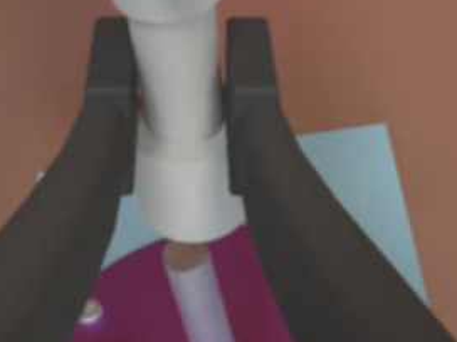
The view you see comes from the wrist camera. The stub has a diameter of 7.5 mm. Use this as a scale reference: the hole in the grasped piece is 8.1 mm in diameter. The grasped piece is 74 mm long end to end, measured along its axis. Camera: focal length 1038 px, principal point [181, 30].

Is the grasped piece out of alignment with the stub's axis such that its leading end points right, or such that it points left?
Left
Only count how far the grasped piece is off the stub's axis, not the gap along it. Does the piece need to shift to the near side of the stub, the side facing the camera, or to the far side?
far
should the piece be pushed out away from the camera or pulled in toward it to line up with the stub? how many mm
pushed out away from the camera, 1 mm
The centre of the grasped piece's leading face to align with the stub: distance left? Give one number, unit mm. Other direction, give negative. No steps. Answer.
4
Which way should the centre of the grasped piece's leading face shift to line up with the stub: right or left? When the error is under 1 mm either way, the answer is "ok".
Left
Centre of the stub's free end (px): [185, 253]
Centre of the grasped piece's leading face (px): [196, 198]
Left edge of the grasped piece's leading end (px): [141, 211]
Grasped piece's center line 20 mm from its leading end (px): [183, 104]
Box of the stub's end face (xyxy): [162, 234, 207, 272]
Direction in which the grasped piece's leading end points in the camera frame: [0.10, 0.76, 0.64]
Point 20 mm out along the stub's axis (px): [160, 171]
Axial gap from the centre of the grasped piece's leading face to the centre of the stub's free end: 13 mm
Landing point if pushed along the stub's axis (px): [211, 252]
